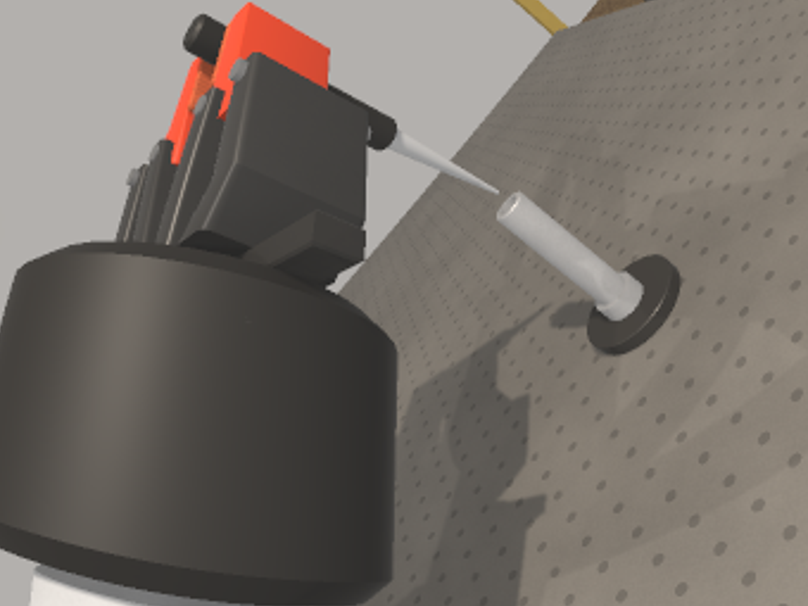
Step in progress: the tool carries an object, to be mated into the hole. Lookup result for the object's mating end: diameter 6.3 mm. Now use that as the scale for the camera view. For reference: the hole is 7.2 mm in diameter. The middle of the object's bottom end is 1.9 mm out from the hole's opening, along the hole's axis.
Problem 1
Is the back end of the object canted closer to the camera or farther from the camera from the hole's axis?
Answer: closer
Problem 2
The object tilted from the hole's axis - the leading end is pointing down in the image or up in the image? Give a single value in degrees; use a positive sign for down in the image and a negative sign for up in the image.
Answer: -10
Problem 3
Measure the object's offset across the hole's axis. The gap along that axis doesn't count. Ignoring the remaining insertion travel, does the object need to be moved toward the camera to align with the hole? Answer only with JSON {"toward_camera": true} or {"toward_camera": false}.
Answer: {"toward_camera": true}
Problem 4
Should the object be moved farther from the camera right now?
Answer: No
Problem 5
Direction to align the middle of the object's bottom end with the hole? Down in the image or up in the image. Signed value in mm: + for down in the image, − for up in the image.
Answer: 1.0
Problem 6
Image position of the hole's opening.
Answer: (507, 205)
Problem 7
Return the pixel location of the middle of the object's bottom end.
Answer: (497, 192)
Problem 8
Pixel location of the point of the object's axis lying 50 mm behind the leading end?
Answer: (370, 127)
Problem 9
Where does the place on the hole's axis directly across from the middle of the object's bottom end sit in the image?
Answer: (503, 201)
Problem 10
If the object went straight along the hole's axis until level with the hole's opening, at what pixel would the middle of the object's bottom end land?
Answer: (502, 196)
